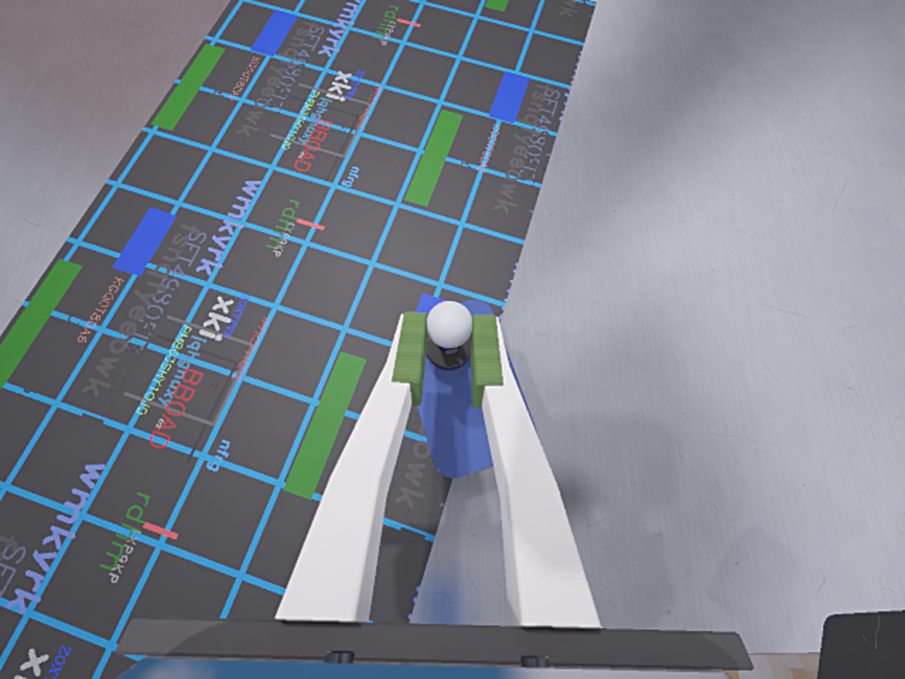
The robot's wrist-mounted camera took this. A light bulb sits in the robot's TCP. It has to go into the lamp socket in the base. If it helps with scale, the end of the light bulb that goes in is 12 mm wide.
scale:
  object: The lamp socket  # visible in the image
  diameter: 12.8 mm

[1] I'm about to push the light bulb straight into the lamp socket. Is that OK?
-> Yes. It's lined up and straight, so guide it straight in.
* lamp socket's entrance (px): [448, 341]
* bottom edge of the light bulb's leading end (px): [449, 350]
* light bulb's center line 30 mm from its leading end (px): [449, 321]
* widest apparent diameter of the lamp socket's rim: 25 px
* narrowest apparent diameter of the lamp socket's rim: 24 px
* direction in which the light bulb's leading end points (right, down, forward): [-0.02, 0.24, 0.97]

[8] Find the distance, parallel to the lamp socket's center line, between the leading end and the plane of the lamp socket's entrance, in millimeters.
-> Can't tell exactly when looking along the axis: about 3 to 20 mm. A side view would help.
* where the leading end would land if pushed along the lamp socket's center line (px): [448, 341]
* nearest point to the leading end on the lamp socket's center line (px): [449, 338]
